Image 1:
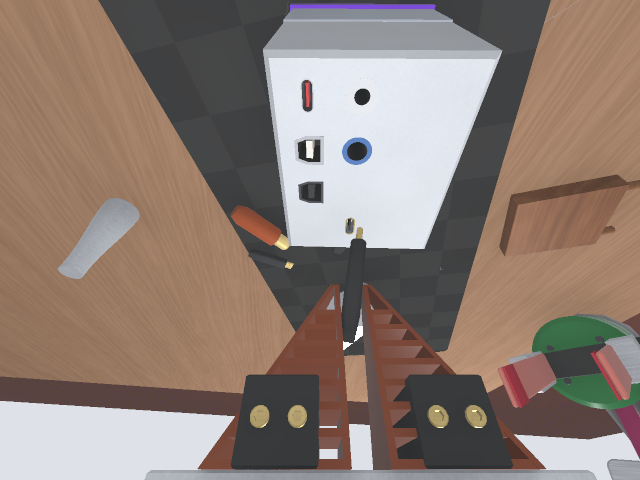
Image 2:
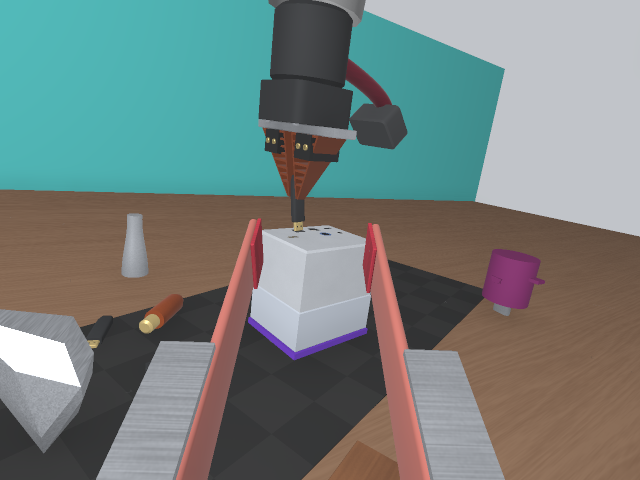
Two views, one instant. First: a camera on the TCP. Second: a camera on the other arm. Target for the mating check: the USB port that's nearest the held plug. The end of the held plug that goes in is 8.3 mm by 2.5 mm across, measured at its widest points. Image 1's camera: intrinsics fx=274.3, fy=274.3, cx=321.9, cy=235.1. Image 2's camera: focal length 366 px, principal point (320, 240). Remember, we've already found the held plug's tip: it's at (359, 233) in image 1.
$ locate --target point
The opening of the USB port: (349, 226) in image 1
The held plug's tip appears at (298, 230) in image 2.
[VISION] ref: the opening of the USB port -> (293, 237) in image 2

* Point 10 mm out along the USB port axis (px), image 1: (350, 243)
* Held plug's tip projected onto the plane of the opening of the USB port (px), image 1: (358, 223)
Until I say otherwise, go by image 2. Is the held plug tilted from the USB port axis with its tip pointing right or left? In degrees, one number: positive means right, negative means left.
8
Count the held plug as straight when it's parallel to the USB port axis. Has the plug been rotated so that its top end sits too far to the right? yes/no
no
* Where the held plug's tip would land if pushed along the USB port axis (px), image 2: (297, 237)
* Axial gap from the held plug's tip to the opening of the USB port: 6 mm
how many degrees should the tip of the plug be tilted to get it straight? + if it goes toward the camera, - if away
-4°
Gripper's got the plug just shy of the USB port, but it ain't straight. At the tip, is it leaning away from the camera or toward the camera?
Toward
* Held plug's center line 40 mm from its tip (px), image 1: (348, 328)
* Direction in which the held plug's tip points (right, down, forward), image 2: [0.01, 0.98, 0.19]
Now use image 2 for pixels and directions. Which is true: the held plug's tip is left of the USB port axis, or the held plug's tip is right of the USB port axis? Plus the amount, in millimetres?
Right, 4 mm
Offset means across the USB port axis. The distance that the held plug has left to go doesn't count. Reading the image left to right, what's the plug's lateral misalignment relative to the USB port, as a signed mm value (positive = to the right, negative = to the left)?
+4 mm
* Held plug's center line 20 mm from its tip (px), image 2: (297, 204)
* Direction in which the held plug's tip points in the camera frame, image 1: [0.17, -0.74, 0.65]
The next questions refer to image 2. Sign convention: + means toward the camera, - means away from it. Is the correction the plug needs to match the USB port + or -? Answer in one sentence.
The correction is -.
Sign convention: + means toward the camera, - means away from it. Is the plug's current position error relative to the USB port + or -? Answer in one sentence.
The error is +.
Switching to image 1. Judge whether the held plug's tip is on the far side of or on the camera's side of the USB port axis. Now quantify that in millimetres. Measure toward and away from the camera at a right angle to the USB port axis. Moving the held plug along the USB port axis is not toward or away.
Camera's side, 1 mm
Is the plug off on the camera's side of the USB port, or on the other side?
the camera's side
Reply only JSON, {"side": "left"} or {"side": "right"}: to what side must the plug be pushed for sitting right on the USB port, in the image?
{"side": "left"}
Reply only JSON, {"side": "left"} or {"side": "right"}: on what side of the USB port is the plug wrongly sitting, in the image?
{"side": "right"}
